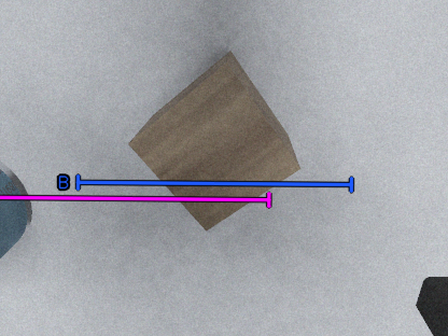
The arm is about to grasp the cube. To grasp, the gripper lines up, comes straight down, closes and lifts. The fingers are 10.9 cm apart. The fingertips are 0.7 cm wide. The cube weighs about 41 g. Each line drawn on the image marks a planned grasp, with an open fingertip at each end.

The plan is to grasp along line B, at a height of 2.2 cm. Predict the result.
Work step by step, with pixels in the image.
Open fingertips: (78, 182) and (351, 184)
Way in: clear.
The fingers overlap it by 1.9 cm from their tips.
They meet a corner or a slope.
That's too steep for friction to hold.
Answer: It slips out as the fingers close.
